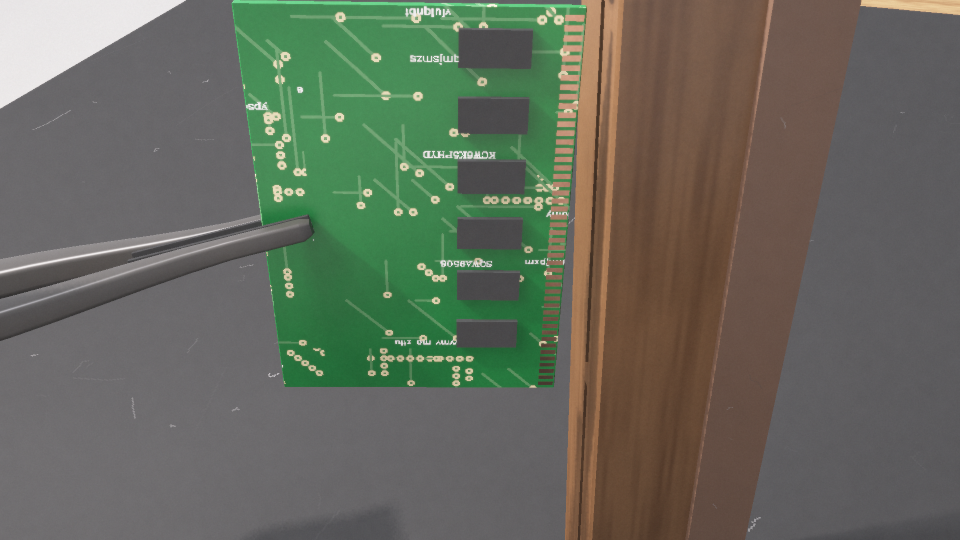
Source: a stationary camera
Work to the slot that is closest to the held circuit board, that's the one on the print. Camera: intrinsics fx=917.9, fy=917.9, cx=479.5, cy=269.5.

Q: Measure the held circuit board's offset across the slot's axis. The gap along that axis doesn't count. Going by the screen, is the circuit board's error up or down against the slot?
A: The error is down on the screen.
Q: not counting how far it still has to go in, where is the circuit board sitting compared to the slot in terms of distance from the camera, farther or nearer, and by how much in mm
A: nearer, 6.8 mm
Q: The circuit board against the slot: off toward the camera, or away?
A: toward the camera
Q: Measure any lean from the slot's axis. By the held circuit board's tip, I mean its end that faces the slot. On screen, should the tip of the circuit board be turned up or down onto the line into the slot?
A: up
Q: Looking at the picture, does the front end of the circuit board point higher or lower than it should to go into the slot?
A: lower
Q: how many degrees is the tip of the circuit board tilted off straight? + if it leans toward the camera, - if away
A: +6°
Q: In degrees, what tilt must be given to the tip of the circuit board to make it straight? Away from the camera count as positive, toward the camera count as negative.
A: +6°
